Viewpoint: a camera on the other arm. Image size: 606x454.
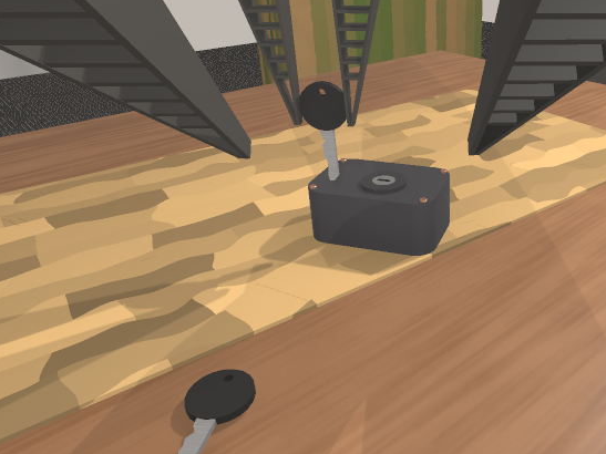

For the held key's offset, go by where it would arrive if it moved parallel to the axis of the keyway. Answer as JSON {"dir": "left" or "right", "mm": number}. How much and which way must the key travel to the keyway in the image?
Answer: {"dir": "right", "mm": 30}

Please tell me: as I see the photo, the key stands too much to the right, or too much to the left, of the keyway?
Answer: Too much to the left

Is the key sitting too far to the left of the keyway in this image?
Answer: Yes

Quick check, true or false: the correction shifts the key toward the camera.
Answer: False

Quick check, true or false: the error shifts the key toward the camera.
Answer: True
